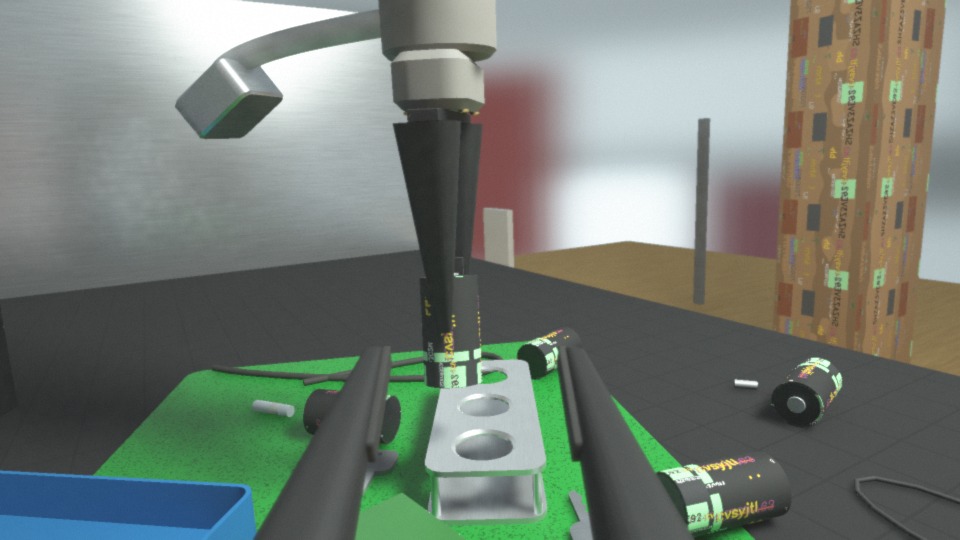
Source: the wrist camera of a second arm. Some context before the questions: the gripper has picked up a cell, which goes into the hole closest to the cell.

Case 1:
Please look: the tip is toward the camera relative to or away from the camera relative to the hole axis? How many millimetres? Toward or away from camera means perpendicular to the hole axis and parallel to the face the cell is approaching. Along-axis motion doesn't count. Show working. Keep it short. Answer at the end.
Tip at x=453, y=382, hole at x=483, y=444
Gap along the axis ≈ 36.4 mm
Pushed straight in, it lands at x=456, y=441
Its miss has a component of 3.6 px away from the camera
Scale that way ≈ 0.82 px/mm
Offset = 3.6 / 0.82 = 4.4 mm
=> away, 4.4 mm
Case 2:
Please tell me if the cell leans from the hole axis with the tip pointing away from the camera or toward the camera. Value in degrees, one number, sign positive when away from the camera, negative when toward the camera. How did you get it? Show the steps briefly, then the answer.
If it were straight, the cell would be seen about 69° from end-on
It's seen about 79° from end-on
Its back end leans 79 - 69 = 10° away from the camera, so its tip points toward the camera
=> -10
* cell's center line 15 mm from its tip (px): x=452, y=356
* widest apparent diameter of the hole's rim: 58 px
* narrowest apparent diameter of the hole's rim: 28 px
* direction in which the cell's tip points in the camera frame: [0.05, 1.00, 0.00]
